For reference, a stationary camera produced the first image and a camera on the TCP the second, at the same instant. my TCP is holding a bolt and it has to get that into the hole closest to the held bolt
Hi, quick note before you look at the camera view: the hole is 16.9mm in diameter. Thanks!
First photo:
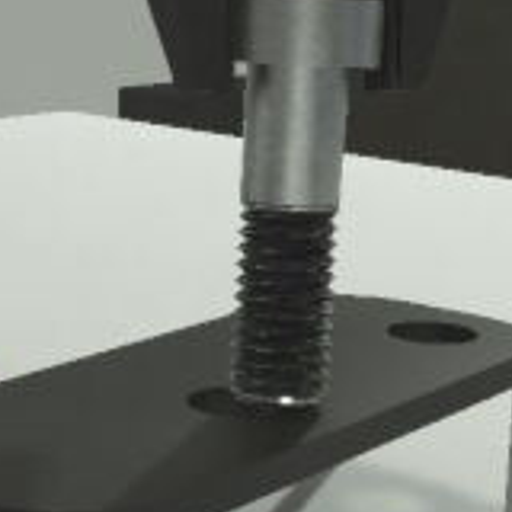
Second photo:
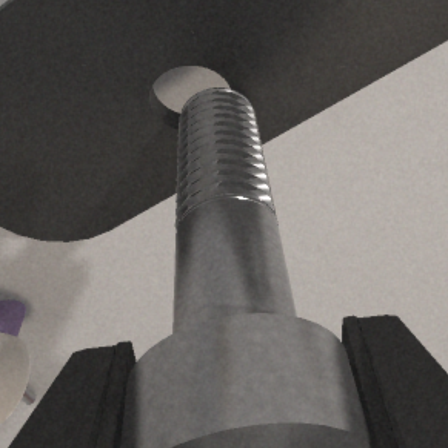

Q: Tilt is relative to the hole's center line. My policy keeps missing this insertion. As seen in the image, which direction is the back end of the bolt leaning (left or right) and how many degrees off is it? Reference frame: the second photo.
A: Right, 2.2 degrees
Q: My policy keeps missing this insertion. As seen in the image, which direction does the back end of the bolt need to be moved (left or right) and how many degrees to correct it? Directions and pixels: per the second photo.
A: Left, 2.2 degrees
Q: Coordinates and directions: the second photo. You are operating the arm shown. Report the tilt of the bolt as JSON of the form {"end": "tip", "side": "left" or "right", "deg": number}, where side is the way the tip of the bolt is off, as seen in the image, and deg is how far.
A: {"end": "tip", "side": "left", "deg": 2.2}
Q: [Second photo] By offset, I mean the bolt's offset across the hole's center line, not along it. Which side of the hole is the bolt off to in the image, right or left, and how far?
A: Right, 5.4 mm
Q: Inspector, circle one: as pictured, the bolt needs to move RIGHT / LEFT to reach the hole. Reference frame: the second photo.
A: Left
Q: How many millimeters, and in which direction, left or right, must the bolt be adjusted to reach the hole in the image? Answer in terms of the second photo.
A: 5.4 mm, left
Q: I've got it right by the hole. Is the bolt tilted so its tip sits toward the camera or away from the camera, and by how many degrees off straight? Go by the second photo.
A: Tip away from the camera, 3.9°
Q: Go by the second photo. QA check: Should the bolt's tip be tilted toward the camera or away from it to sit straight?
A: The tip should be tilted 3.9° toward the camera.
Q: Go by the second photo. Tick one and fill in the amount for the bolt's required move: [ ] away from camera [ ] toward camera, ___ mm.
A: Toward camera, 3.1 mm
